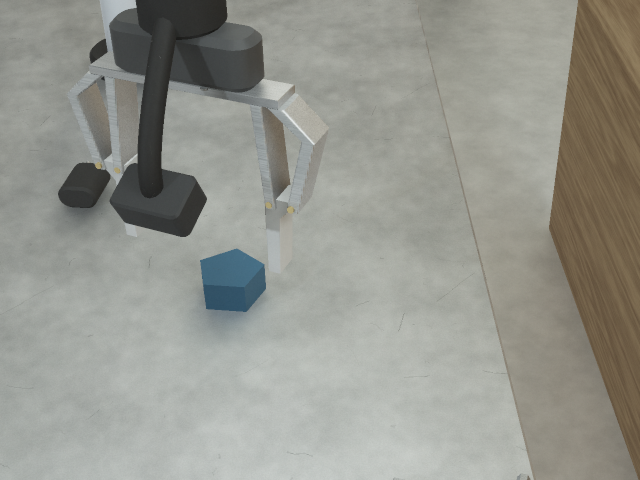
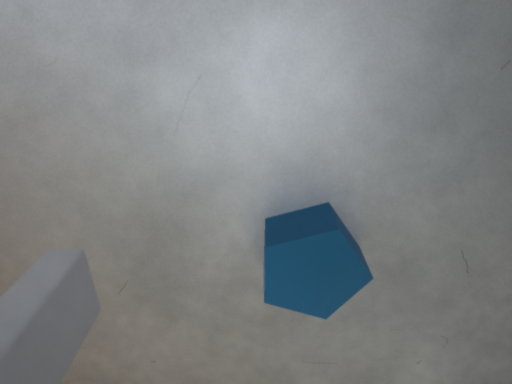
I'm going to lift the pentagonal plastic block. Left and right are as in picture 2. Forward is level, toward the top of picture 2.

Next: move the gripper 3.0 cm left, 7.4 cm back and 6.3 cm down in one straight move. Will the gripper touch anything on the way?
Yes

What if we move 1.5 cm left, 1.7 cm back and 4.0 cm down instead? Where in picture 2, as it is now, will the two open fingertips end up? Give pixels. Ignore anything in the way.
[109, 242] and [389, 240]

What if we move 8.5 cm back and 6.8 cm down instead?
[183, 319] and [377, 318]
